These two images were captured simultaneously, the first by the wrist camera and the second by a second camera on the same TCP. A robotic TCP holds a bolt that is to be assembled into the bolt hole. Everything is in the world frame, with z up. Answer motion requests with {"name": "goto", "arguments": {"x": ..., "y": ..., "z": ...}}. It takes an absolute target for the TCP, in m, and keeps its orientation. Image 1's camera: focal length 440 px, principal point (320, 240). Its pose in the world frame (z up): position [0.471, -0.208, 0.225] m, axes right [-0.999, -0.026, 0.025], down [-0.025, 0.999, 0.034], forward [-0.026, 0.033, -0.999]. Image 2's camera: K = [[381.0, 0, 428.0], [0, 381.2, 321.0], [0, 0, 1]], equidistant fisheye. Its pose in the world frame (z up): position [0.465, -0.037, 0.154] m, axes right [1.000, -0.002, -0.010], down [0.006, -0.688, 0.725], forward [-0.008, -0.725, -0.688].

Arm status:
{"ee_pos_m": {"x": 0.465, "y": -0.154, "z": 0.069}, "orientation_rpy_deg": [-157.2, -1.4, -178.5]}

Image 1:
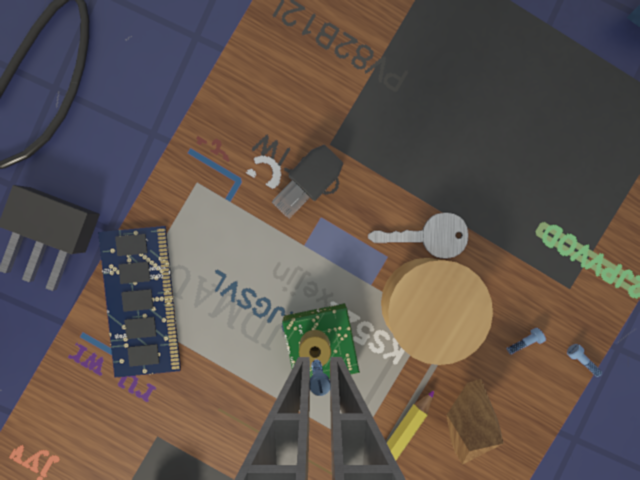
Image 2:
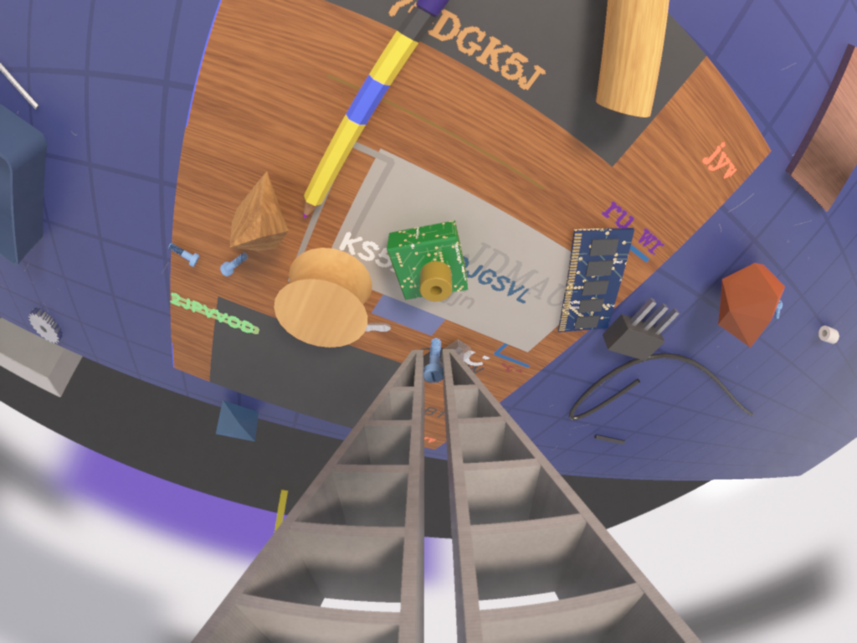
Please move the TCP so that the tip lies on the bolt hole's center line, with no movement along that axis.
{"name": "goto", "arguments": {"x": 0.465, "y": -0.151, "z": 0.069}}

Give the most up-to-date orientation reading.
[-157.2, -1.4, -178.5]

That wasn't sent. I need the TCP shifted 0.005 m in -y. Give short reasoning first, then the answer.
Now at {"x": 0.465, "y": -0.154, "z": 0.069}
Move by {"x": 0.000, "y": -0.005, "z": 0.000}
x: 0.465 + 0.000 = 0.465
y: -0.154 - 0.005 = -0.159
z: 0.069 + 0.000 = 0.069
So: {"name": "goto", "arguments": {"x": 0.465, "y": -0.159, "z": 0.069}}
